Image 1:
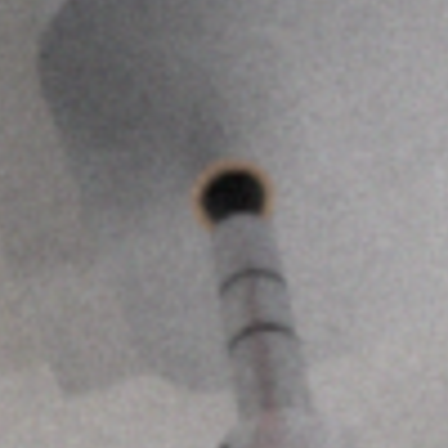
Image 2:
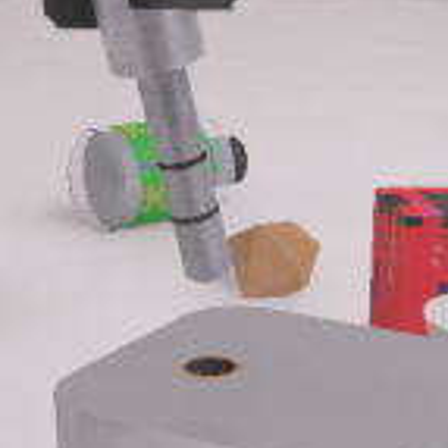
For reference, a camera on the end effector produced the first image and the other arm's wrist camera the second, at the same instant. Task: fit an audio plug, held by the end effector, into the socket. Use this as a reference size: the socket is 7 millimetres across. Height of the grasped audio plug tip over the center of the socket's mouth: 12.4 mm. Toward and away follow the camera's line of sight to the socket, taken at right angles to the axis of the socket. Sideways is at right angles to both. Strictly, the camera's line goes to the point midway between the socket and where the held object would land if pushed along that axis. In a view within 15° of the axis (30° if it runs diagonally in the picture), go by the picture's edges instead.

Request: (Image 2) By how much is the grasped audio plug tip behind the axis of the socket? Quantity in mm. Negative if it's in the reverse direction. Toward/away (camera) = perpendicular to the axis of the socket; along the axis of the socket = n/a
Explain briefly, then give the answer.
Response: Image 2: leading end at [210, 274], socket at [210, 366]
Image 1: leading end at [241, 235], socket at [233, 199]
Let g be the gap along the axis, d the offset away from image 2's camera, and s the offset to the right in image 2
s ≈ -0.1 mm
In image 2 it looks 12.0 mm out along the axis: 0.94 g + 0.35 d = 12.0
In image 1 it looks 3.5 mm out along the axis: 0.37 g - 0.83 d - 0.42 s = 3.5
Solving: g = 12.3 mm, d = 1.3 mm
So: +1.3
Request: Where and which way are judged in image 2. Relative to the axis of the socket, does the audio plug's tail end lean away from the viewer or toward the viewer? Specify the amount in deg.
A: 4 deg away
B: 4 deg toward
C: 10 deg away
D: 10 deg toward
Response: D
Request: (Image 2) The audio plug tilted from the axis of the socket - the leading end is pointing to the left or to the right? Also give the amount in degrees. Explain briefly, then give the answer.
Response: Leading end at [210, 274]
30 mm back along its center line: [158, 60]
If it were straight, that would be at [211, 45]
The difference has a component of 52.8 px to the left
At about 8.14 px/mm, that's 52.8 / 8.14 = 6.5 mm
Its tail end leans asin(6.5 / 30) = 13° that way, so its leading end points to the right
So: 13 deg right
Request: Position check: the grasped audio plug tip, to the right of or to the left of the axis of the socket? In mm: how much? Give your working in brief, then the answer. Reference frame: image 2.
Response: Leading end at [210, 274], socket at [210, 366]
Gap along the axis ≈ 12.4 mm
Pushed straight in, it lands at [210, 363]
Its miss has a component of 0.4 px to the left
Scale that way ≈ 7.49 px/mm
Offset = 0.4 / 7.49 = 0.1 mm
So: 0.1 mm left
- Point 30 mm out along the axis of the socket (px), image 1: [281, 318]
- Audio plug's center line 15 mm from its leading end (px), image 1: [261, 339]
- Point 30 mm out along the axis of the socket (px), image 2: [211, 144]
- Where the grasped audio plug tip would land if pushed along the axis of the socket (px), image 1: [223, 192]
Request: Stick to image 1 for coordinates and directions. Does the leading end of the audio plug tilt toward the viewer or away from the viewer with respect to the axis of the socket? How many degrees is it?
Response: 15 deg toward
